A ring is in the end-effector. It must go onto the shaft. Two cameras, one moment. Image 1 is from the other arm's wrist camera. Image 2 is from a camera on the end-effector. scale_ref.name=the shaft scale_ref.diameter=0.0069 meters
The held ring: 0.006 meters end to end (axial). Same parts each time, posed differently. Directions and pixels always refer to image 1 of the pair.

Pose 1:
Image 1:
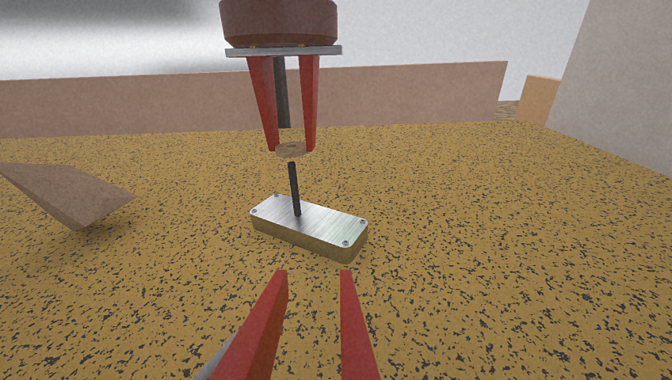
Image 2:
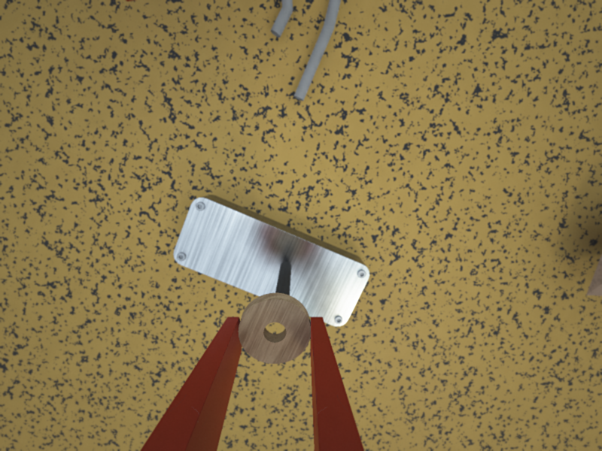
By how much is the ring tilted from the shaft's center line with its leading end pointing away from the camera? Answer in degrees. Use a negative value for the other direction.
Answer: -3
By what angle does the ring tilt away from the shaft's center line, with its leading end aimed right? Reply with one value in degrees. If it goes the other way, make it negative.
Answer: +1
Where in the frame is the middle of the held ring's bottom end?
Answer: (292, 152)
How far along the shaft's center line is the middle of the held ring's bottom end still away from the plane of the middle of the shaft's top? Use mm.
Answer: 8.3 mm

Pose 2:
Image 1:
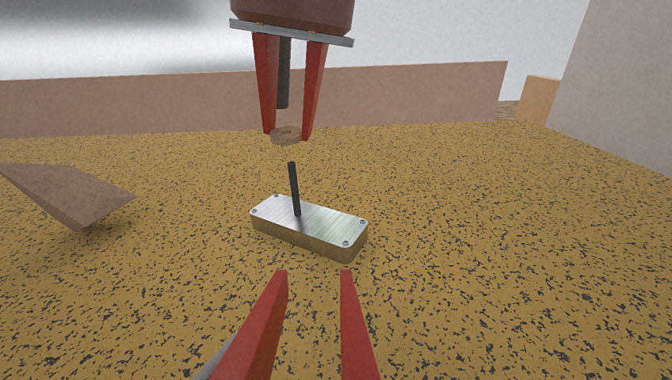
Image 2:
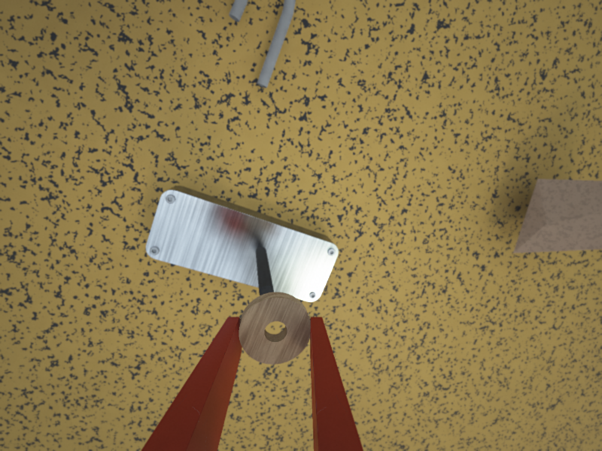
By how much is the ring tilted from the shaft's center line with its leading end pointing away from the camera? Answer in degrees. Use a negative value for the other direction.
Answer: +5
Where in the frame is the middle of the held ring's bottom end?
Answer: (287, 138)
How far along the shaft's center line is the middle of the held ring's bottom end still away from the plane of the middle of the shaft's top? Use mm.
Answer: 20.1 mm

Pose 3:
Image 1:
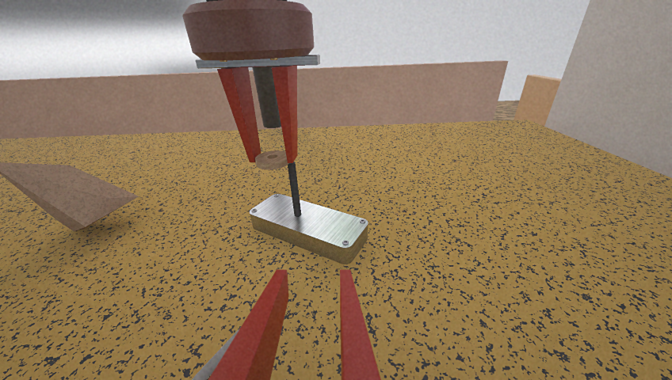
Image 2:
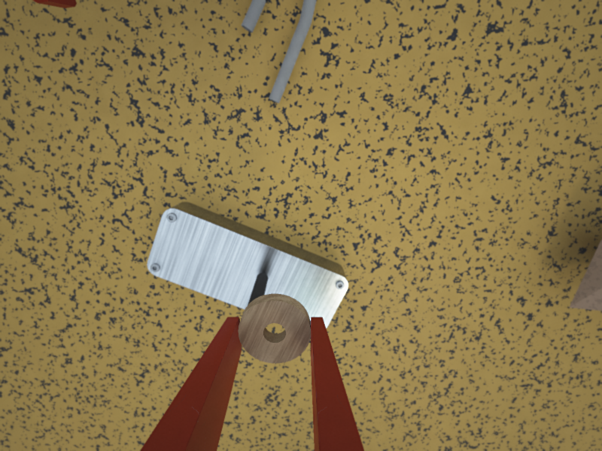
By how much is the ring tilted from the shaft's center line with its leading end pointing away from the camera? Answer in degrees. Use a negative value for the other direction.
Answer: 0
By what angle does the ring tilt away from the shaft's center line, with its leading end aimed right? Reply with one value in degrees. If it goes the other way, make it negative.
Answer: 0
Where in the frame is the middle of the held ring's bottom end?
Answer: (273, 163)
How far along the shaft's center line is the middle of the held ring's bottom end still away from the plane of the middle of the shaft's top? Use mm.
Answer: 2.8 mm
